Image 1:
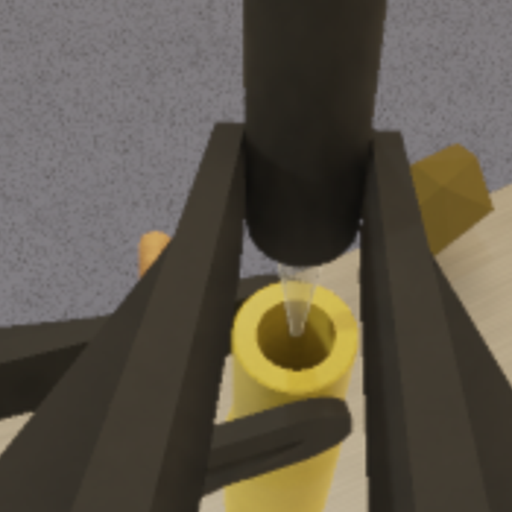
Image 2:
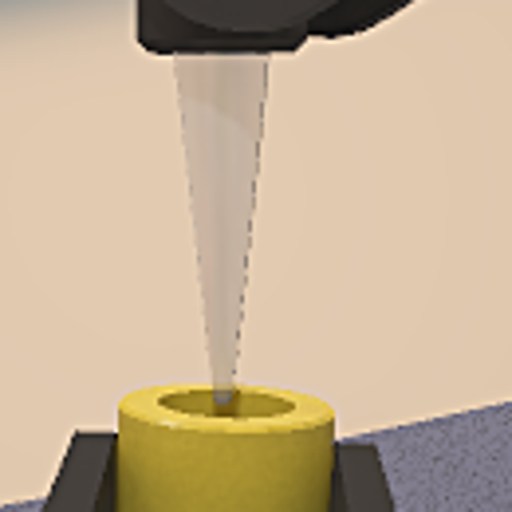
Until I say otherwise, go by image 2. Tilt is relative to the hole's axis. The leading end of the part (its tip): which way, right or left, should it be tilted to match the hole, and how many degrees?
Left, 3°
